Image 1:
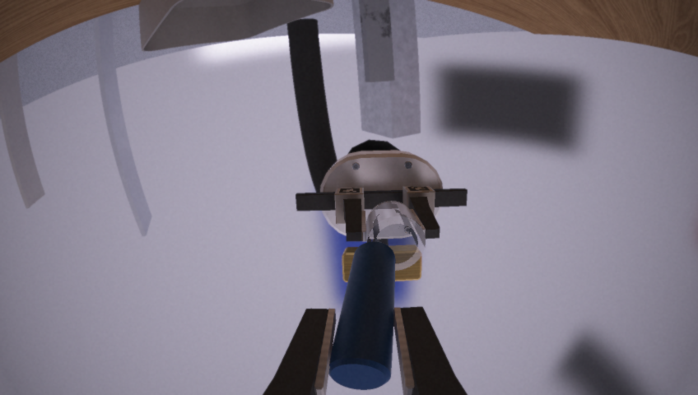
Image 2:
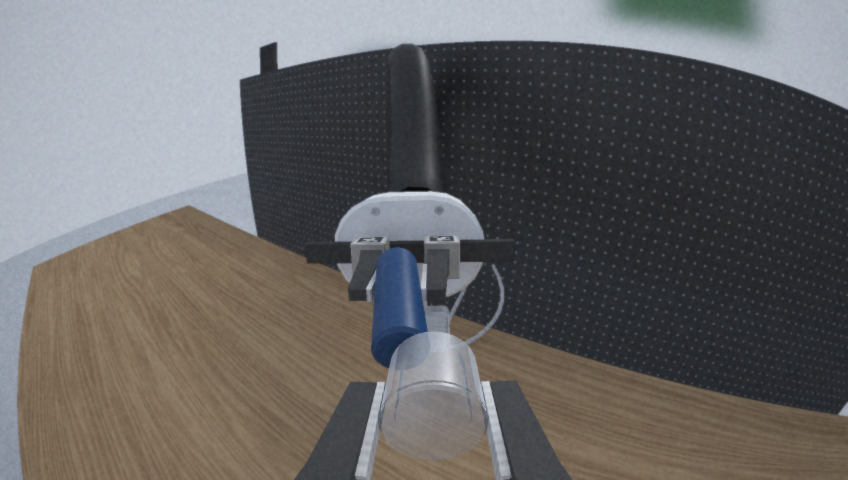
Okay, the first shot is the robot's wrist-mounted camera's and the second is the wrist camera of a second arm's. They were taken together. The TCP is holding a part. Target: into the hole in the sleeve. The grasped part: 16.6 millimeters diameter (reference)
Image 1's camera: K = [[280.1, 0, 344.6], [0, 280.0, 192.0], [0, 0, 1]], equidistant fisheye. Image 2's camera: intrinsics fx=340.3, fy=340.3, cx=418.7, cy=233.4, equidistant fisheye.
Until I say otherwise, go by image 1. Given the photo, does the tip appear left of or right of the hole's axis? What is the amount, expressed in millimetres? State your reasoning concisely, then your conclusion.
Tip at [374, 257], hole at [396, 244]
Gap along the axis ≈ 1.7 mm
Pushed straight in, it lands at [374, 255]
Its miss has a component of 23.8 px left
Scale that way ≈ 2.48 px/mm
Offset = 23.8 / 2.48 = 9.6 mm
=> 9.6 mm left
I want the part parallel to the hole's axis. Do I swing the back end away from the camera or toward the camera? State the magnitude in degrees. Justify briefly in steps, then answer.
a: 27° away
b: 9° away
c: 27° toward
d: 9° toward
Tip at [374, 257]
50 mm back along its center line: [360, 364]
If it were straight, that would be at [382, 344]
The difference has a component of 20.6 px away from the camera
At about 2.62 px/mm, that's 20.6 / 2.62 = 7.9 mm
Its back end leans asin(7.9 / 50) = 9° that way, so its tip points toward the camera
=> d
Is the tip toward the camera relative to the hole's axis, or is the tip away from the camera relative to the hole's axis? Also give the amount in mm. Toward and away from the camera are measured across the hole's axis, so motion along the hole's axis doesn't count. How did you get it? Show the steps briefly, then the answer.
Tip at [374, 257], hole at [396, 244]
Gap along the axis ≈ 1.7 mm
Pushed straight in, it lands at [374, 255]
Its miss has a component of 6.5 px away from the camera
Scale that way ≈ 2.23 px/mm
Offset = 6.5 / 2.23 = 2.9 mm
=> 2.9 mm away
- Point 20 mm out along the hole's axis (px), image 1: [403, 267]
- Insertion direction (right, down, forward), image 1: [0.06, -0.22, 0.97]
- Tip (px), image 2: [400, 352]
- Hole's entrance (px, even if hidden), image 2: [433, 368]
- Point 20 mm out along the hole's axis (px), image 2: [433, 335]
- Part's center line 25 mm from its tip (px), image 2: [398, 303]
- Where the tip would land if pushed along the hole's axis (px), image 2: [400, 355]
